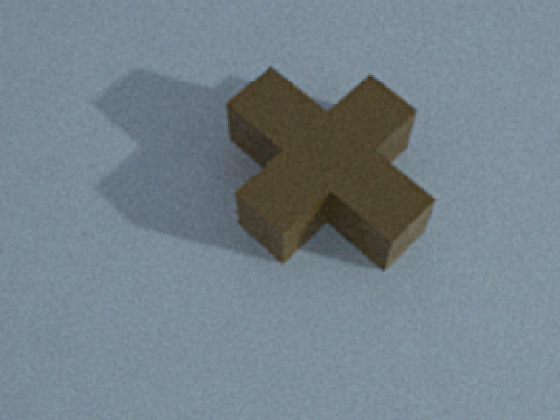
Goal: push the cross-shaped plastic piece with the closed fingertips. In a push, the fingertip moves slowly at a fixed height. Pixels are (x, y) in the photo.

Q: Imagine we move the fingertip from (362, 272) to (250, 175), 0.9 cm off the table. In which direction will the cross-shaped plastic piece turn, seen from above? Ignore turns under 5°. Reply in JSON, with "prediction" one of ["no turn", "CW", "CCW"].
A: {"prediction": "CW"}
